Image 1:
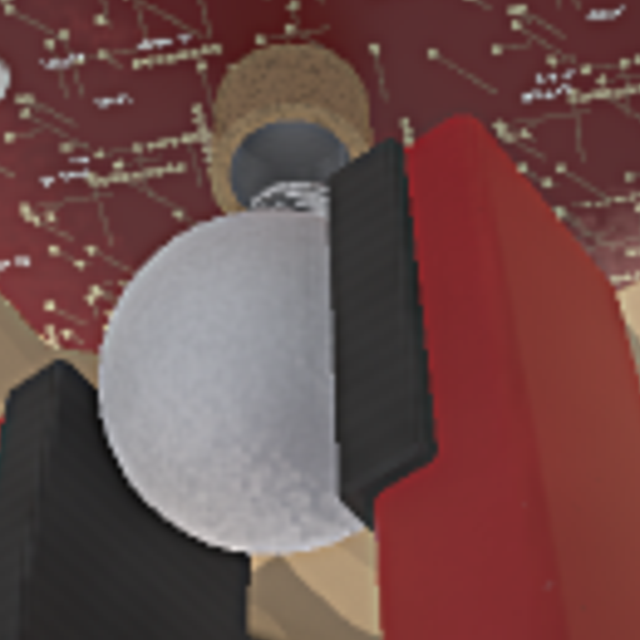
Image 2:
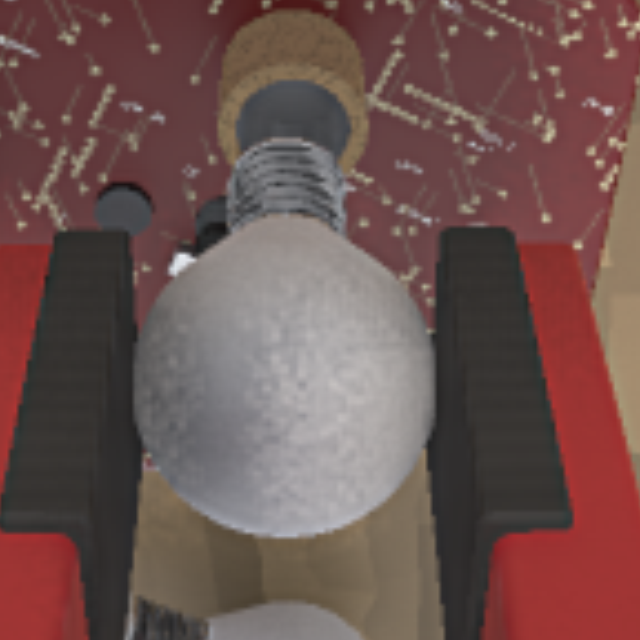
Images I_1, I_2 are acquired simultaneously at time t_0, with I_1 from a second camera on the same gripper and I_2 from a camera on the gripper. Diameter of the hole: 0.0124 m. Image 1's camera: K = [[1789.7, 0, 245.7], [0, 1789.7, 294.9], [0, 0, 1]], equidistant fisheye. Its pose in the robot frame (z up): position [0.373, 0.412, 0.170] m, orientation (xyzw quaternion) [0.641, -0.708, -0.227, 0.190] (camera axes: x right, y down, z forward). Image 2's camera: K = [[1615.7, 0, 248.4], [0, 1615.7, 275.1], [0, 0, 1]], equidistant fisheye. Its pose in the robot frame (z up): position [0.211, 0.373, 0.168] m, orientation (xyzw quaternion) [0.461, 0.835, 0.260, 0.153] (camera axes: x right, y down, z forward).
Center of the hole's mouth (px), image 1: [291, 174]
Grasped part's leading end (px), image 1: [302, 236]
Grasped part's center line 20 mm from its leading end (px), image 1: [281, 336]
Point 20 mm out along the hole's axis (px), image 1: [291, 288]
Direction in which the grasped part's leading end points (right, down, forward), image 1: [0.12, -0.45, 0.89]
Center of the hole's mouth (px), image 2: [293, 129]
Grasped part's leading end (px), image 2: [287, 178]
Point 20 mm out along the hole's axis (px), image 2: [294, 232]
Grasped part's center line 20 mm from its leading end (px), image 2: [285, 320]
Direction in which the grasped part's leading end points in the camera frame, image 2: [0.02, -0.70, 0.71]
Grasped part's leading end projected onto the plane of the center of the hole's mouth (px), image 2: [286, 124]
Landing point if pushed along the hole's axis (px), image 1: [301, 175]
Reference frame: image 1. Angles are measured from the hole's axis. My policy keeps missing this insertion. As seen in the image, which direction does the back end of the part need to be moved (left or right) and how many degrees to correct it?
Right, 5 degrees
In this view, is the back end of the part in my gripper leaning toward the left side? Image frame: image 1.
Yes
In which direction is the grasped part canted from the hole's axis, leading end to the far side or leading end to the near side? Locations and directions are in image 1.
Far side
